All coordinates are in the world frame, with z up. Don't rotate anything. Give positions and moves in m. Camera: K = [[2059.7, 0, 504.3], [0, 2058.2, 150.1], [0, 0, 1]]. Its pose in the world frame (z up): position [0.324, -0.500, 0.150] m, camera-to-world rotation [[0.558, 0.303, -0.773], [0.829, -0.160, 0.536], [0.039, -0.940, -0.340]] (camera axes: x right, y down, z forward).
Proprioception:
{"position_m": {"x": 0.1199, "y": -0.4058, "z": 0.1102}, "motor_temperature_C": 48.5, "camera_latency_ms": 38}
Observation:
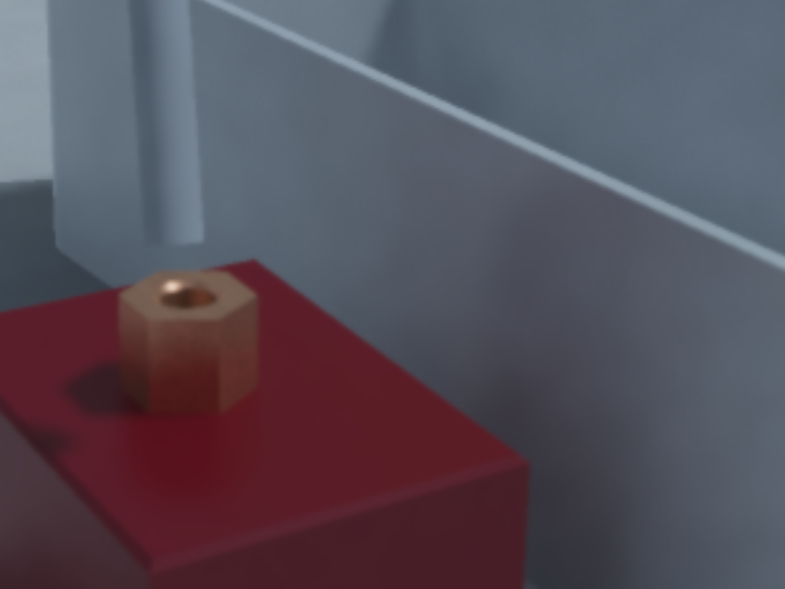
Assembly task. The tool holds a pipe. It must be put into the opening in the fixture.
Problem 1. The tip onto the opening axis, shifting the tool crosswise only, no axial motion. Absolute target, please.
{"x": 0.1085, "y": -0.3989, "z": 0.1102}

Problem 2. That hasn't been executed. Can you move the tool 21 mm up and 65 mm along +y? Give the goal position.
{"x": 0.1199, "y": -0.3408, "z": 0.1312}
